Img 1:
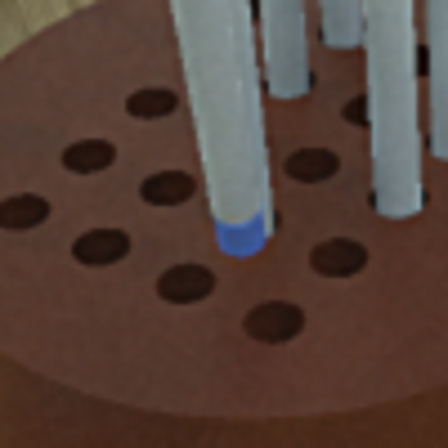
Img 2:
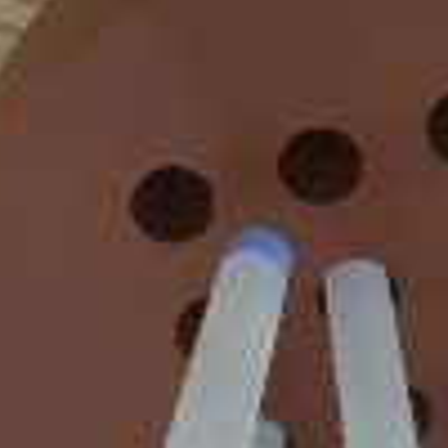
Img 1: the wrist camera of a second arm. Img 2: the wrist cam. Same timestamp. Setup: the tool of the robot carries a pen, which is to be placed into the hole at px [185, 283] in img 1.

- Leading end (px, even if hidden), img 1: [242, 242]
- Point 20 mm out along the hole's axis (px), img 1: [170, 182]
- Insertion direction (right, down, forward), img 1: [0.06, 0.73, 0.68]
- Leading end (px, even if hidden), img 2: [258, 257]
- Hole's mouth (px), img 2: [320, 166]
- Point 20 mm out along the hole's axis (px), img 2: [332, 246]
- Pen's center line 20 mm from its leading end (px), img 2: [240, 324]
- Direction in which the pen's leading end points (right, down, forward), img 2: [0.12, -0.46, 0.88]
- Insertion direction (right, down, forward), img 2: [0.00, -0.56, 0.83]
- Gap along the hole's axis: 8.9 mm
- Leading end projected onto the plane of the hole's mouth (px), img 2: [255, 221]
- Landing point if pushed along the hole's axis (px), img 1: [248, 285]
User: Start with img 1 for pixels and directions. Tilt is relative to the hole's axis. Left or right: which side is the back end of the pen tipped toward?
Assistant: Left
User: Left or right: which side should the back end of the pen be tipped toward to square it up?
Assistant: Right
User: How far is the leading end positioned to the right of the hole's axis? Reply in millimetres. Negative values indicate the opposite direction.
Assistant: 9.5
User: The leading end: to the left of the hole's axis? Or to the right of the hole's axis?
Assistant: Right
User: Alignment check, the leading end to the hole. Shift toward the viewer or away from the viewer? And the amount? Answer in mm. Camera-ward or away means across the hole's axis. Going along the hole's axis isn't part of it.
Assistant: 2.6 mm away
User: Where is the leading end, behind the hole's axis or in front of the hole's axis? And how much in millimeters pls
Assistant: 2.6 mm in front
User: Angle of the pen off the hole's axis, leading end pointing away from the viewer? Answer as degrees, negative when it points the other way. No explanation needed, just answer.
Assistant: 10
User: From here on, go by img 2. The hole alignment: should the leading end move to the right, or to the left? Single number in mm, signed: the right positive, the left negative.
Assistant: 7.9
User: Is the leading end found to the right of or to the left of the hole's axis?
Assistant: Left
